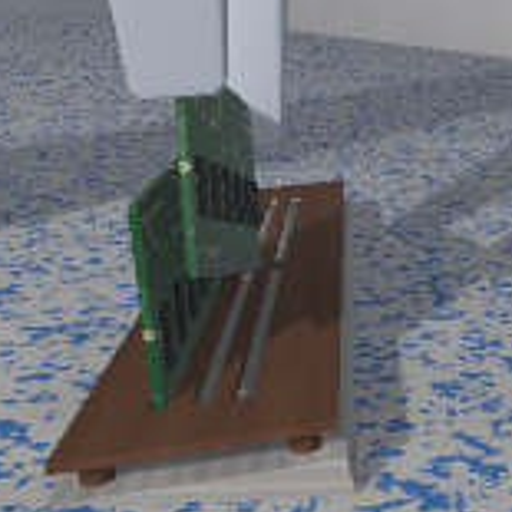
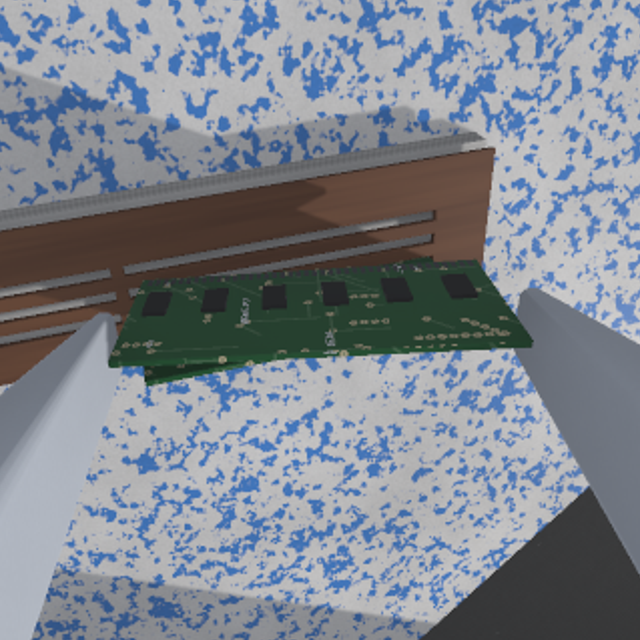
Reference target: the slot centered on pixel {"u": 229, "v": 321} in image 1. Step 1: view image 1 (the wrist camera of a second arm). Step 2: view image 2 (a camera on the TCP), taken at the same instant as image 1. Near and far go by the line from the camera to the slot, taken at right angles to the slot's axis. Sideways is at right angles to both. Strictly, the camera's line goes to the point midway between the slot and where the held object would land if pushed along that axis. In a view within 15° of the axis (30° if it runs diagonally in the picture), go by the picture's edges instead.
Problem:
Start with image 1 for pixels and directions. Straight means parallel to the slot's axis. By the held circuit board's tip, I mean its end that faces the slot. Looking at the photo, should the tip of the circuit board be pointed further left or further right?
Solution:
It should be pointed further right.
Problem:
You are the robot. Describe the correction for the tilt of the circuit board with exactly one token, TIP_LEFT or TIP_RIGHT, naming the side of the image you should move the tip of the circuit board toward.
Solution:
TIP_RIGHT
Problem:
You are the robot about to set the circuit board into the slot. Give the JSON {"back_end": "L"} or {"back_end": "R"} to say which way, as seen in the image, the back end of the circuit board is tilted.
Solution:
{"back_end": "R"}
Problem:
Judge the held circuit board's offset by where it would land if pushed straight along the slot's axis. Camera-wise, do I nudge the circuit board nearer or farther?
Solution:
farther
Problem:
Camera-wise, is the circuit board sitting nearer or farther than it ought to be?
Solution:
nearer
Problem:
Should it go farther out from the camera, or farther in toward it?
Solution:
Farther out from the camera, 3 mm.
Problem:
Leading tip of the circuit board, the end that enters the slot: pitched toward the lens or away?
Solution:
Toward the lens
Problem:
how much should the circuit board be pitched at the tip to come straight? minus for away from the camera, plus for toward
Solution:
-14°
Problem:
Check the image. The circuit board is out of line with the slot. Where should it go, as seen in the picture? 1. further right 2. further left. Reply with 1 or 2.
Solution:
2
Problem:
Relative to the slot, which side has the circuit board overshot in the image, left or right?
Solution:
Right
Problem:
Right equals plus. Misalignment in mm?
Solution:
2 mm
